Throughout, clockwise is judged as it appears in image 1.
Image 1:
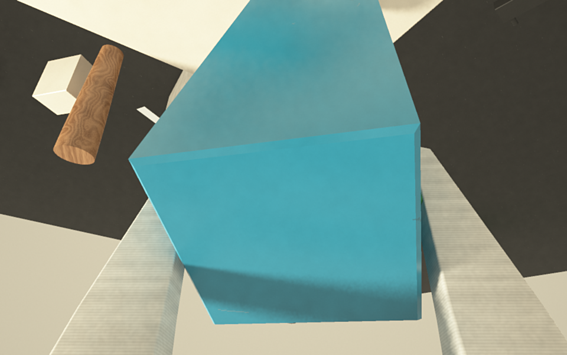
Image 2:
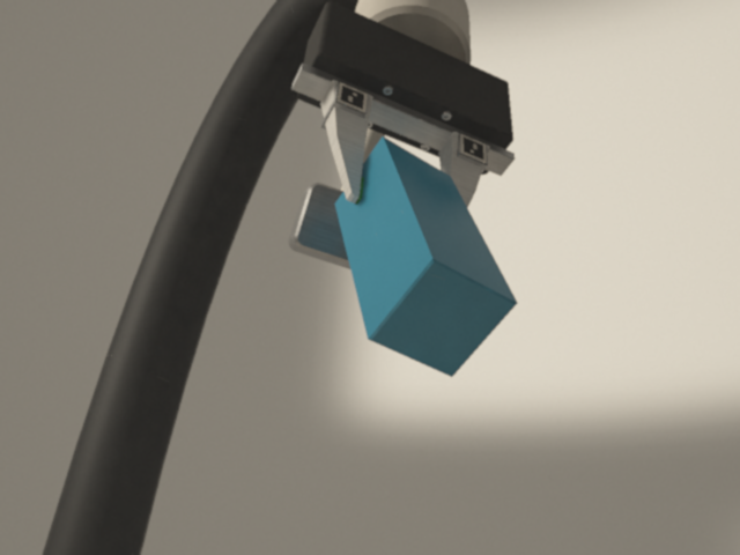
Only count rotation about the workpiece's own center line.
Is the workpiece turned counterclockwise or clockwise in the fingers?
Counterclockwise
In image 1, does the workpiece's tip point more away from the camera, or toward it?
Away
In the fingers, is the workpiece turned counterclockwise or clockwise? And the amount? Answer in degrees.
Counterclockwise, 9 degrees
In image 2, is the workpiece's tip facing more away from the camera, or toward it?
Toward
